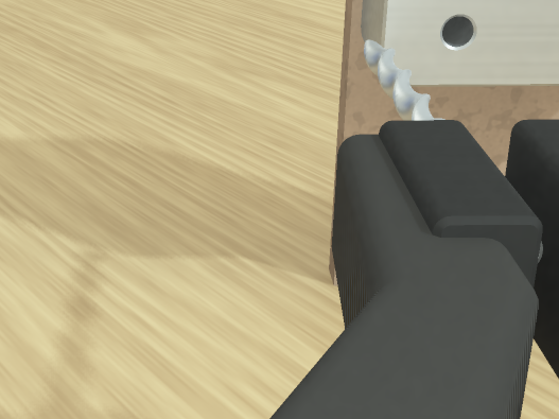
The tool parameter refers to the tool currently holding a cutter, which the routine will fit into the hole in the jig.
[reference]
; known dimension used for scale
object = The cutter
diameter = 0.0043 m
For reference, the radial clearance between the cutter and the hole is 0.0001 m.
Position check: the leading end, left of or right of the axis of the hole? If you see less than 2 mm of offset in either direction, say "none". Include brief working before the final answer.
Leading end at [376, 50], hole at [458, 32]
Gap along the axis ≈ 2.1 mm
Pushed straight in, it lands at [373, 46]
Its miss has a component of 83.7 px left
Scale that way ≈ 6.78 px/mm
Offset = 83.7 / 6.78 = 12.3 mm
Final answer: Left
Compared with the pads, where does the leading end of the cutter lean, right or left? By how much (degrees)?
0°
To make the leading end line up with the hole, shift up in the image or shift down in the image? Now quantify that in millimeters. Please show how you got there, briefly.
Leading end at [376, 50], hole at [458, 32]
Gap along the axis ≈ 2.1 mm
Pushed straight in, it lands at [373, 46]
Its miss has a component of 14.5 px down in the image
Scale that way ≈ 6.72 px/mm
Offset = 14.5 / 6.72 = 2.2 mm
Final answer: 2.2 mm up
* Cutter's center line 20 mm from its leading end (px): [404, 90]
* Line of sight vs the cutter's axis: 18°
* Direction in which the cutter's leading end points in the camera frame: [0.00, -0.41, 0.91]
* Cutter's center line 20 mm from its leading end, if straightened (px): [404, 90]
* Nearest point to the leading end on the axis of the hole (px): [462, 35]
